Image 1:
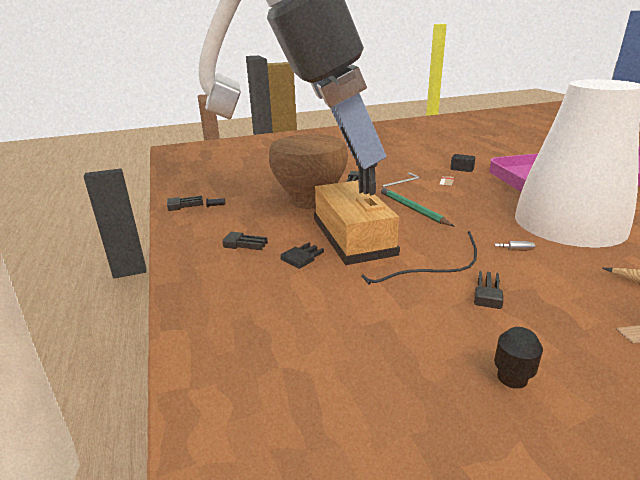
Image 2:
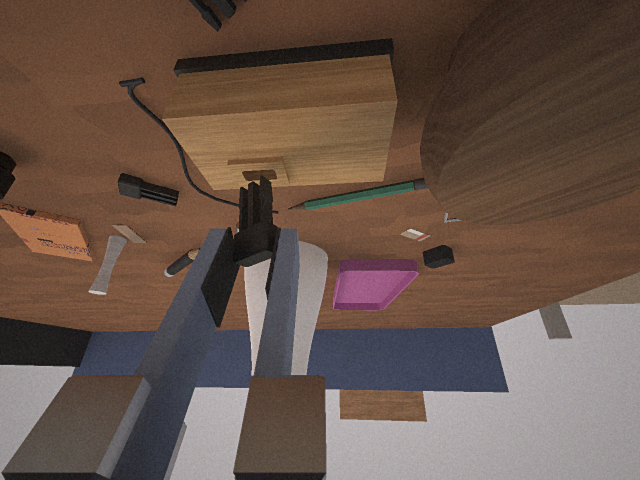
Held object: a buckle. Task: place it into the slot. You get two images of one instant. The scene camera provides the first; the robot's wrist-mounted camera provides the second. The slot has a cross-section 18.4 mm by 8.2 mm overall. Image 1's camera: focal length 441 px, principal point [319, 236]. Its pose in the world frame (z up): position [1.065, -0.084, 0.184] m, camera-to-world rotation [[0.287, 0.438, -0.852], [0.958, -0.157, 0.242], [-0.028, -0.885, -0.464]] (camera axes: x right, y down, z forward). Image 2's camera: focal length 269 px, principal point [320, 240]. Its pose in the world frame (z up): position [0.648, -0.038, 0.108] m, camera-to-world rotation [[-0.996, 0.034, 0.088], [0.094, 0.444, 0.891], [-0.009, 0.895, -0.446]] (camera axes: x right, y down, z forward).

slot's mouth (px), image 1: [370, 201]
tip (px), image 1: [367, 193]
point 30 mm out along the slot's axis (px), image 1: [371, 173]
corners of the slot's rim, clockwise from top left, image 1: [363, 199], [370, 198], [377, 204], [370, 206]
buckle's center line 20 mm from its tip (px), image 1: [366, 173]
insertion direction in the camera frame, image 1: [0.03, 0.89, 0.46]
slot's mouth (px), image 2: [259, 175]
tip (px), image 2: [255, 185]
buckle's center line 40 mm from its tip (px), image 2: [256, 254]
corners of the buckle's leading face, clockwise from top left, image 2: [239, 187], [262, 175], [271, 182], [249, 194]
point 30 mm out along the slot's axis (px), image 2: [253, 222]
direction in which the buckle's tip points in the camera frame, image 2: [-0.11, -0.88, 0.45]
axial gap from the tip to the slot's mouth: 9 mm
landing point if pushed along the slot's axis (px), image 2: [257, 171]
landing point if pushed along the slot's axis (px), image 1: [367, 202]
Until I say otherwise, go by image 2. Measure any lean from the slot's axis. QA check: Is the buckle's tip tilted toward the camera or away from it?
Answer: The tip is tilted 3° away from the camera.
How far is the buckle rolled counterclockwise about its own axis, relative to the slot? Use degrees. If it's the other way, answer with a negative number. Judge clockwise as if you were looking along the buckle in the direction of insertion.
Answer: 26
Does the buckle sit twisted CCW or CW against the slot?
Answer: It sits twisted 26° CCW.
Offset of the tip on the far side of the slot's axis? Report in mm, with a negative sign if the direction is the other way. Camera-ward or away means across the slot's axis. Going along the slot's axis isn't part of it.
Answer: -3
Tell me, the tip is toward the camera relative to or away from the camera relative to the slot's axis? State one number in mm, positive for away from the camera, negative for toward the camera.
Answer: -3
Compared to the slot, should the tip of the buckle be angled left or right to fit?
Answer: Right.
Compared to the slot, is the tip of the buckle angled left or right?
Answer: Left.
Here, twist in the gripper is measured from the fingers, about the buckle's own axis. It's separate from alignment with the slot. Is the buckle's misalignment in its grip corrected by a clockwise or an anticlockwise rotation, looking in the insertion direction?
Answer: Clockwise
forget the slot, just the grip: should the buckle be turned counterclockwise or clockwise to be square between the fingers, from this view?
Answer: clockwise
